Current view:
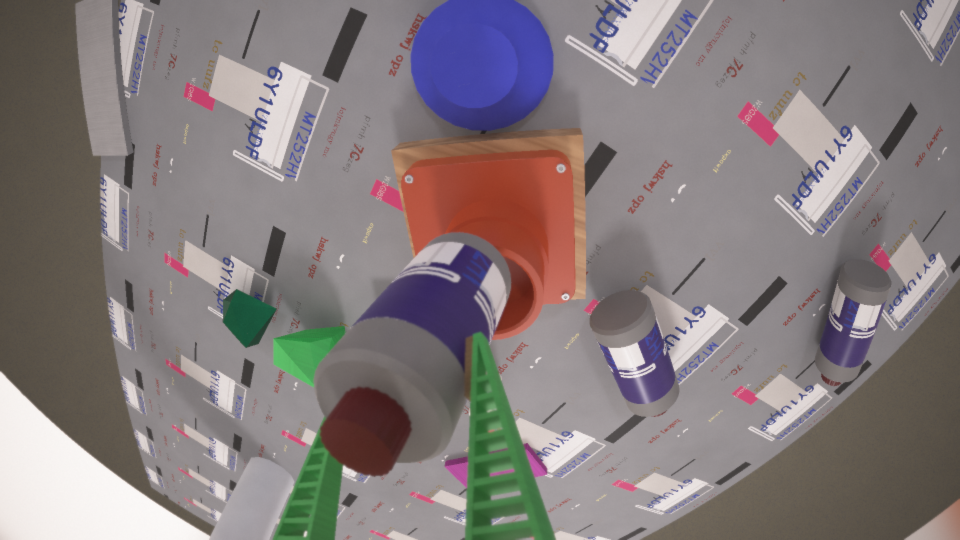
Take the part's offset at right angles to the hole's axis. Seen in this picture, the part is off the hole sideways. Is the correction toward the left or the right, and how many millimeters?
Toward the right, 10.9 mm

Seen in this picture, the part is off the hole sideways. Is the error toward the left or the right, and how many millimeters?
Toward the left, 10.9 mm

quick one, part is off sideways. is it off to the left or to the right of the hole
to the left

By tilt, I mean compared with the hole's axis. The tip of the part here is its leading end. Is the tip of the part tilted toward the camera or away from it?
away

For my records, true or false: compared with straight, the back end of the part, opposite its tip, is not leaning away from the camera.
True

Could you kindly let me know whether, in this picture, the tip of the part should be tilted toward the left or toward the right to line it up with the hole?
The tip should be tilted toward the left.

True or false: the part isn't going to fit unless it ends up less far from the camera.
False

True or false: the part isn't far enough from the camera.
True

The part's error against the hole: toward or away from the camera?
Toward
